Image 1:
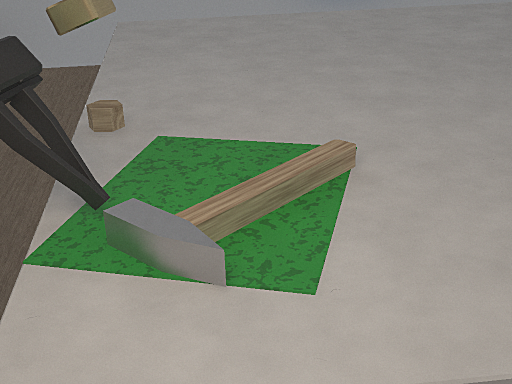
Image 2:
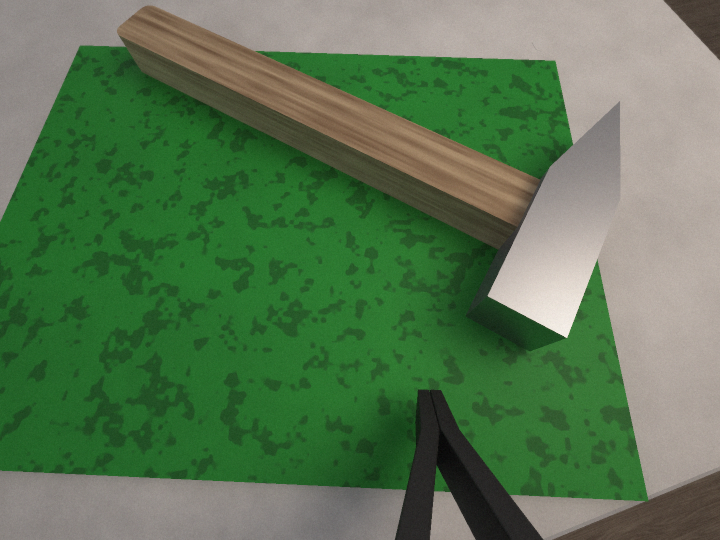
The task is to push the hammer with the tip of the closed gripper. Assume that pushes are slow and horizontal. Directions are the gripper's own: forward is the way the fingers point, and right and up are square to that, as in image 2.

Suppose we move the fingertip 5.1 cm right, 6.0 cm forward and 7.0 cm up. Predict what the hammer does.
It slides along with almost no turn.

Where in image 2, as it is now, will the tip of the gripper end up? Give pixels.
(529, 197)

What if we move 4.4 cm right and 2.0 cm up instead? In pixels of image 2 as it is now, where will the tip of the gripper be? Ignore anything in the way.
(557, 362)

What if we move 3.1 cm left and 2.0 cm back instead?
(342, 448)
